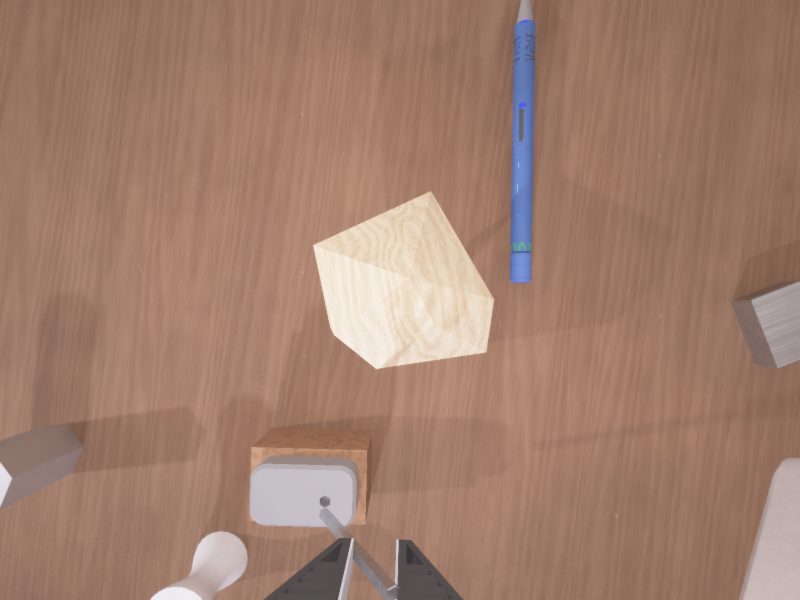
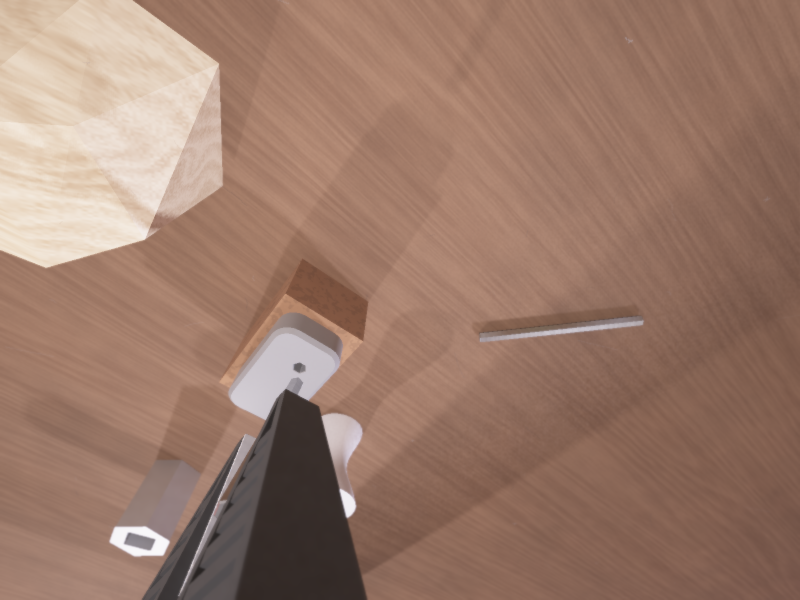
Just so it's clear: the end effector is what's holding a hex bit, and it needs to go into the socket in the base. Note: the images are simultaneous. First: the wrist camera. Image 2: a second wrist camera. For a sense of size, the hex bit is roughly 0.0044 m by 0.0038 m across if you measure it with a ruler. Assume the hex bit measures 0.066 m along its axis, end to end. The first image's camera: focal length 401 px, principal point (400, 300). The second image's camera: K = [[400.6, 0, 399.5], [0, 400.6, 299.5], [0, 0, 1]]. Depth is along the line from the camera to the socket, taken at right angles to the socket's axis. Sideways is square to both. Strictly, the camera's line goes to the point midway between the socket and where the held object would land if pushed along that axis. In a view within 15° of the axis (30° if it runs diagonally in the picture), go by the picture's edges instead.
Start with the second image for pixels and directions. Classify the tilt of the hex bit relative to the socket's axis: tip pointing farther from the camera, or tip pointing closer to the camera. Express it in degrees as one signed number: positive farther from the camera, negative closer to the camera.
+26.9
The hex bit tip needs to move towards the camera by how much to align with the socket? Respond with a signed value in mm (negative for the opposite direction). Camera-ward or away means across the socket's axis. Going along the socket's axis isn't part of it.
-1.5
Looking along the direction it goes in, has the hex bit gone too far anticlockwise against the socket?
No
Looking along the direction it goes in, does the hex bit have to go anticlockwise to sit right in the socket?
Yes
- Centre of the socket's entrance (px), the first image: (324, 501)
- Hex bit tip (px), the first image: (324, 513)
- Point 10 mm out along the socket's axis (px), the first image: (319, 515)
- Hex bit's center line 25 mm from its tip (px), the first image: (343, 535)
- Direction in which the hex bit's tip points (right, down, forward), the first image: [-0.41, 0.19, 0.89]
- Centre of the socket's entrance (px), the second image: (299, 368)
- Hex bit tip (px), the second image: (296, 383)
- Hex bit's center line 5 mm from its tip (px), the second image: (293, 388)
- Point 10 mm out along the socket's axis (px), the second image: (292, 389)
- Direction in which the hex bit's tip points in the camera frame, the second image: [-0.10, -0.08, 0.99]
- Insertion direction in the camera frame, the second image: [0.00, -0.52, 0.85]
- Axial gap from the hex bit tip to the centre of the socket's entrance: 8.7 mm
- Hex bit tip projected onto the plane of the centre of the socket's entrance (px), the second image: (302, 365)
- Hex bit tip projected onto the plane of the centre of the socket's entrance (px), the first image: (328, 502)
